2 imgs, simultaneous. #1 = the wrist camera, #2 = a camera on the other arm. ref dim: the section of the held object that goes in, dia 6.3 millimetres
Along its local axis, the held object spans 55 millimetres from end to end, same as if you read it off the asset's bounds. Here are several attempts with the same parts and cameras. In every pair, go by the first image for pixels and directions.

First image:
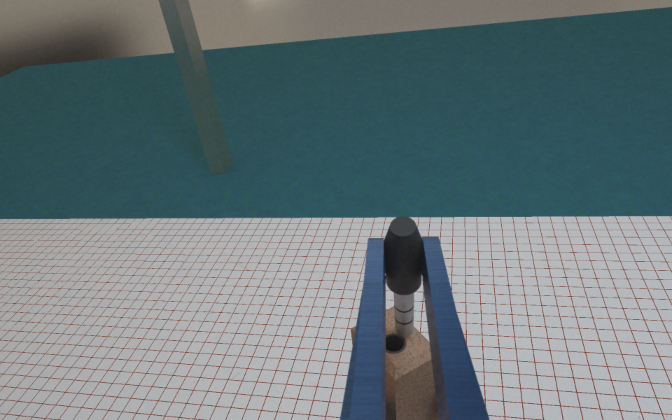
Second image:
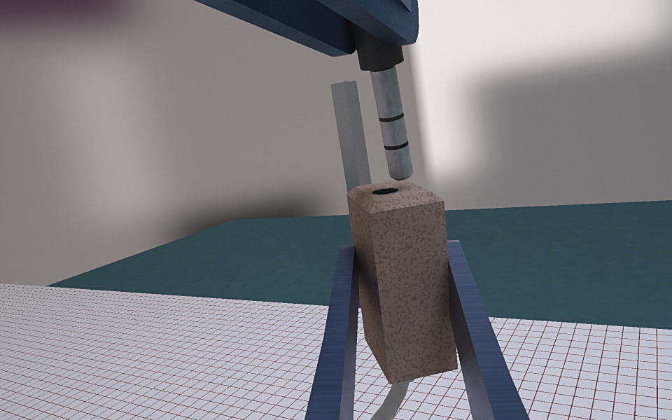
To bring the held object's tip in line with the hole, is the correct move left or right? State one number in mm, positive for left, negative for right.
4

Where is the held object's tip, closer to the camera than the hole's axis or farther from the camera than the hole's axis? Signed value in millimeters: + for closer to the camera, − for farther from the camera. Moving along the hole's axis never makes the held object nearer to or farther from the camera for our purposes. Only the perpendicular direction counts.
-3

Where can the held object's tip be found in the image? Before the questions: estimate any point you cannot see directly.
(404, 329)

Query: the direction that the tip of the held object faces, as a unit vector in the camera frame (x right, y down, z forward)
[0.10, 0.67, 0.73]

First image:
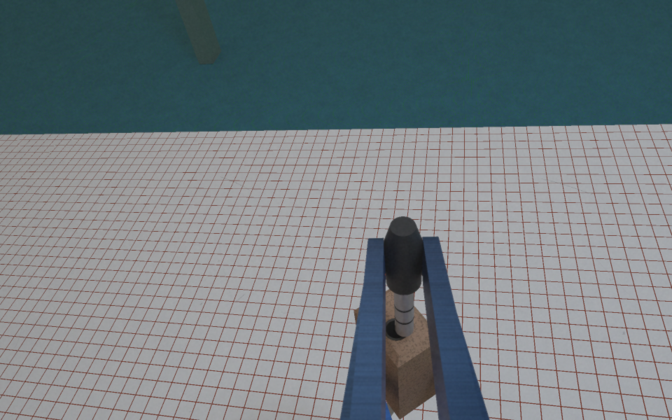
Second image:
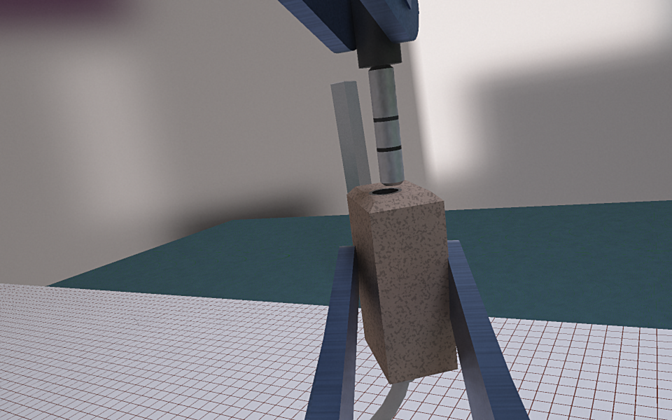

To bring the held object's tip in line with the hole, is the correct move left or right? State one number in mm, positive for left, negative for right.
3

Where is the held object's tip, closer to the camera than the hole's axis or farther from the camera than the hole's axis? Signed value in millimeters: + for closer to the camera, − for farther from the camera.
1

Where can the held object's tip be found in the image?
(404, 329)

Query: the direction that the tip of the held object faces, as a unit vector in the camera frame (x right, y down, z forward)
[0.10, 0.67, 0.73]

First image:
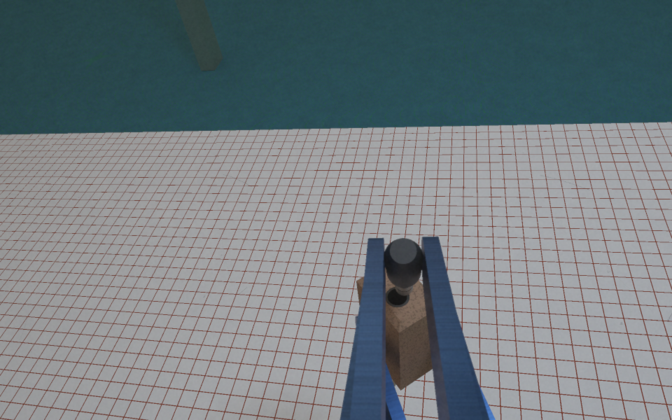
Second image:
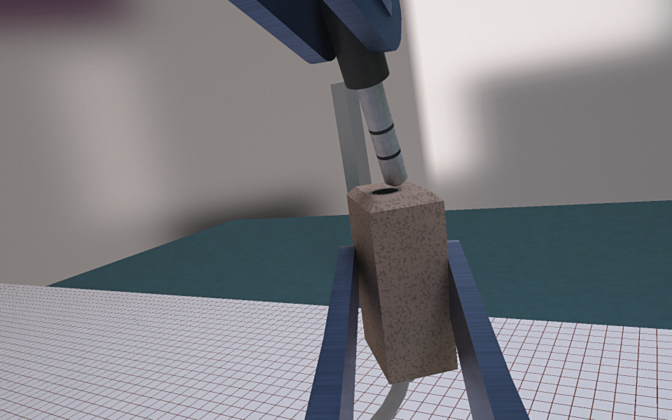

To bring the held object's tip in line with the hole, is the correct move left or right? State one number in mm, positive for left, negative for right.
3

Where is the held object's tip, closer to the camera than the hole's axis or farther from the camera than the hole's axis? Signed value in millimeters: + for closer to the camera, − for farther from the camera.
-3

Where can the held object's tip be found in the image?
(404, 287)

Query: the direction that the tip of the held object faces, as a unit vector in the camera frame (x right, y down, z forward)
[0.13, 0.32, 0.94]

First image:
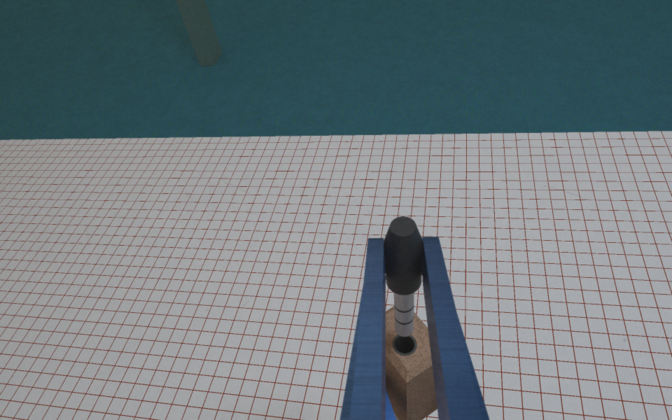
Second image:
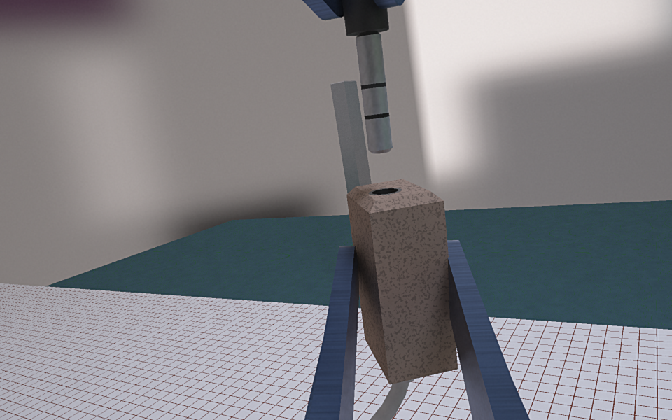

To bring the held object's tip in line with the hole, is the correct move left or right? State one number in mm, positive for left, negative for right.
0

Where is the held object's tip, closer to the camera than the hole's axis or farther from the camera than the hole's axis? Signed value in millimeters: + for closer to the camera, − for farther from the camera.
0

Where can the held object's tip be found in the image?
(404, 329)

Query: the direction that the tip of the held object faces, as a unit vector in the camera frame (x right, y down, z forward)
[0.10, 0.67, 0.73]

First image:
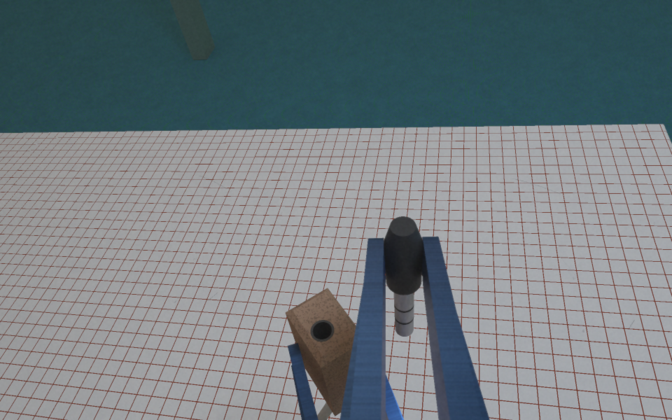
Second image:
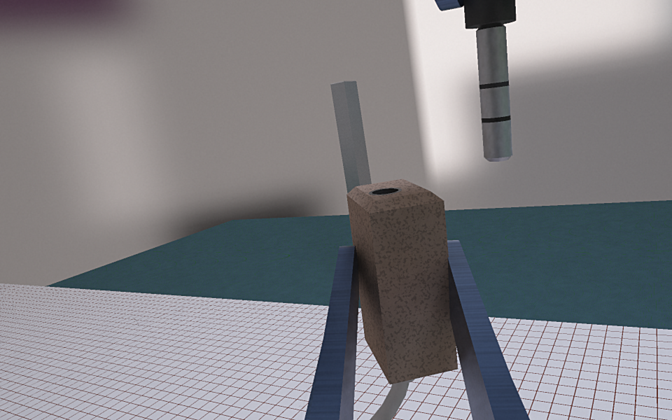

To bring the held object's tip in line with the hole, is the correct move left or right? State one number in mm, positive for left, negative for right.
29

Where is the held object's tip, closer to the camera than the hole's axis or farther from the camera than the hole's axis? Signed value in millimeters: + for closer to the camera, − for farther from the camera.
8

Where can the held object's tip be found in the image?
(404, 329)

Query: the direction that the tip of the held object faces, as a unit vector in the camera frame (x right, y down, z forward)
[0.10, 0.67, 0.73]
